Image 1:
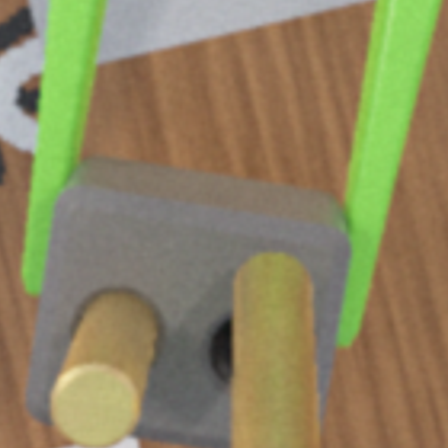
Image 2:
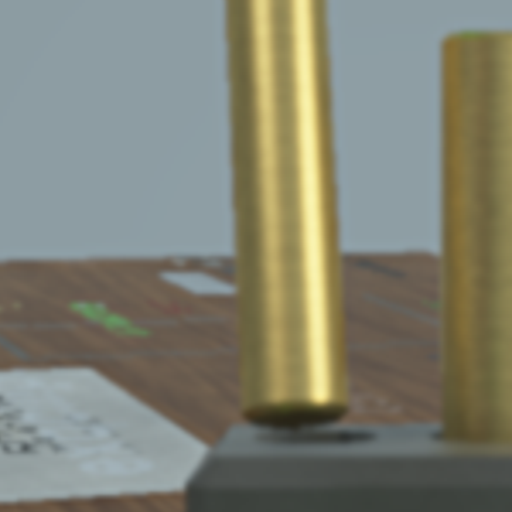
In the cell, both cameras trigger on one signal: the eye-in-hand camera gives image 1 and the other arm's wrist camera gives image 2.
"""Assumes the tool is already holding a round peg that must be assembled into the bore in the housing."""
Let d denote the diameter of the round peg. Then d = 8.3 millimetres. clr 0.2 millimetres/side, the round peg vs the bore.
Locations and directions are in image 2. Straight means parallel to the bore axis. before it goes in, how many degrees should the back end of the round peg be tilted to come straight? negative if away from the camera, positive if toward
+18°
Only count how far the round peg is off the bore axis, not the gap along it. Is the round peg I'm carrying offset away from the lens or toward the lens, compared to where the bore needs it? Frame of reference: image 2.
It's offset toward the lens.
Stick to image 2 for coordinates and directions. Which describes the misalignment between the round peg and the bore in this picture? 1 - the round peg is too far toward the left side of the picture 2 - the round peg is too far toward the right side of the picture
1
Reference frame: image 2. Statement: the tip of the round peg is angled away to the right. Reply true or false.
true
